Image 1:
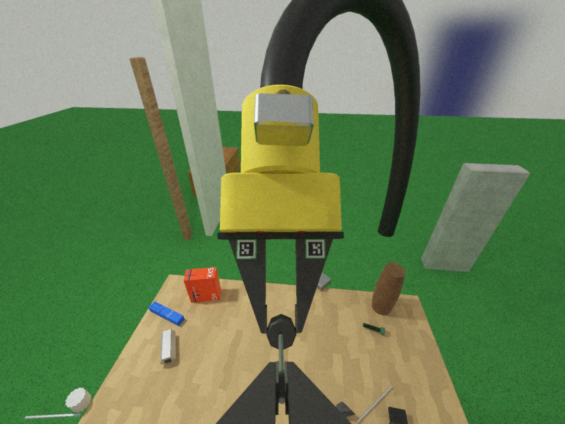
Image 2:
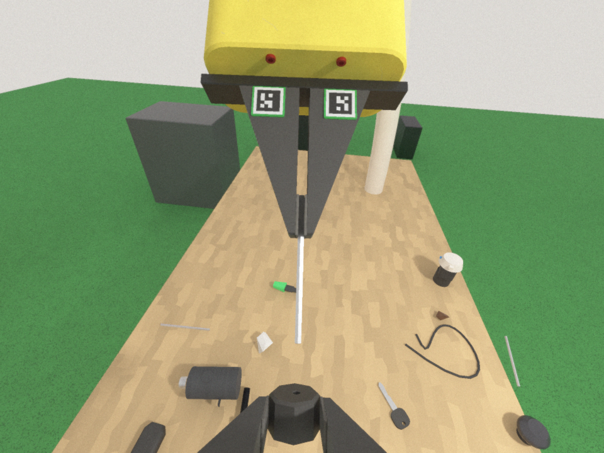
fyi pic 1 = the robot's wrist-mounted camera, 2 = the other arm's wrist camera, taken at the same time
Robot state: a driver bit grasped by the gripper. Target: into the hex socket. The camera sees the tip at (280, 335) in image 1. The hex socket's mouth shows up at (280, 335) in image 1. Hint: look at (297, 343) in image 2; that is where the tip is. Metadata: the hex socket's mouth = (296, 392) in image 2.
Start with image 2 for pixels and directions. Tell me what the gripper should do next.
Shift the driver bit 8.7 mm further from the camera. Then slide it straight in.
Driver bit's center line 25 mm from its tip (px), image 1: (280, 351)
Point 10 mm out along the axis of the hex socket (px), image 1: (280, 340)
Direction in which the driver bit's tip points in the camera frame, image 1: [-0.02, 0.10, 0.99]
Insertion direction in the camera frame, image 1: [-0.02, 0.10, 0.99]
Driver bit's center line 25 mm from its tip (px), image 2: (299, 288)
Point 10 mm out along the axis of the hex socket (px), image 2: (297, 370)
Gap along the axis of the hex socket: 24.6 mm
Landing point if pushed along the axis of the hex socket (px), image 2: (296, 400)
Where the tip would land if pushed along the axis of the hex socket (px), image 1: (280, 324)
